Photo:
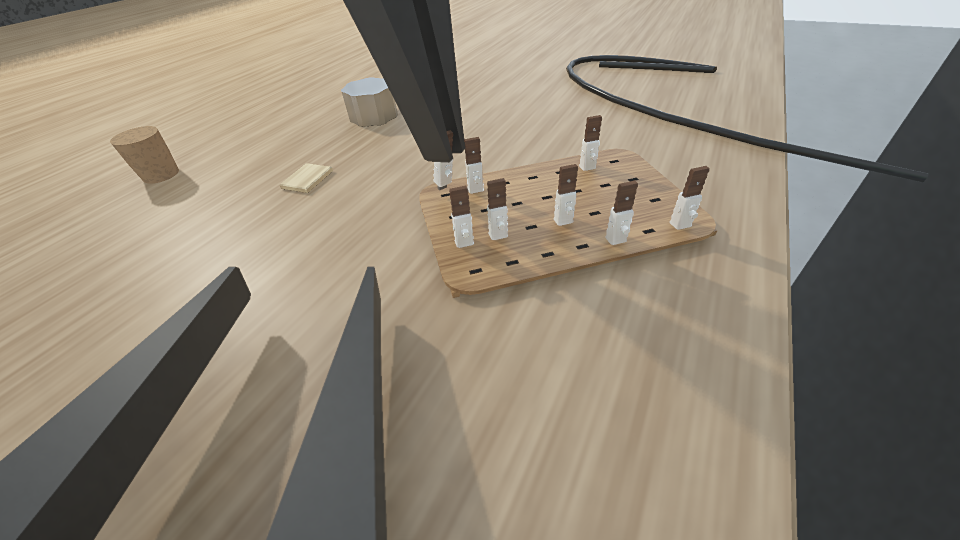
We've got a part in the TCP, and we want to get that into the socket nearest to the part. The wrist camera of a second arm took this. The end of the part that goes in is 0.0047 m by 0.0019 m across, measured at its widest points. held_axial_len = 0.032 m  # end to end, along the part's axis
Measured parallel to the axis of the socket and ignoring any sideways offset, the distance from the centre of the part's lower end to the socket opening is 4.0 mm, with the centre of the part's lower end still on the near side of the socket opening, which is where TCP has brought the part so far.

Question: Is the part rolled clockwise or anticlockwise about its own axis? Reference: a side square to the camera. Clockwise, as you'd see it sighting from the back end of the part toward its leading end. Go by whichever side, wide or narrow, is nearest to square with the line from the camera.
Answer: Anticlockwise
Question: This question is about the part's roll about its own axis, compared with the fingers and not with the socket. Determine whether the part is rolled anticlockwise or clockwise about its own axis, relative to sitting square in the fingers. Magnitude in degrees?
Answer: Can't tell exactly from this view: probably between 46° clockwise and 0°. A closer look or another angle would help.
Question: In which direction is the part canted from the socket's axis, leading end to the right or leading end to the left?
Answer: Left
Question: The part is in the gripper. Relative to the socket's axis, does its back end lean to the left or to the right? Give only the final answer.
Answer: Right
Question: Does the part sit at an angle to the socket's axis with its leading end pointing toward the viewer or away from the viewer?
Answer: Away
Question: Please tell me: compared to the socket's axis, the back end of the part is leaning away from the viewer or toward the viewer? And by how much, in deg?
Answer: Toward, 12°
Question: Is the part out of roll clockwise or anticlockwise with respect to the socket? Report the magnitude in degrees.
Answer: Unclear from this view: probably between 1° clockwise and 45° anticlockwise. A closer look or another angle would help.
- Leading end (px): x=442, y=188
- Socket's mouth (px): x=446, y=195
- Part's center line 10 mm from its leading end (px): x=442, y=172
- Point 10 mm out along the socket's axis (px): x=443, y=178
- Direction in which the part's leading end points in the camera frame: [-0.11, 0.58, 0.80]
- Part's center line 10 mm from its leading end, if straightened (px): x=439, y=170
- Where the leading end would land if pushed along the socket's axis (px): x=443, y=194
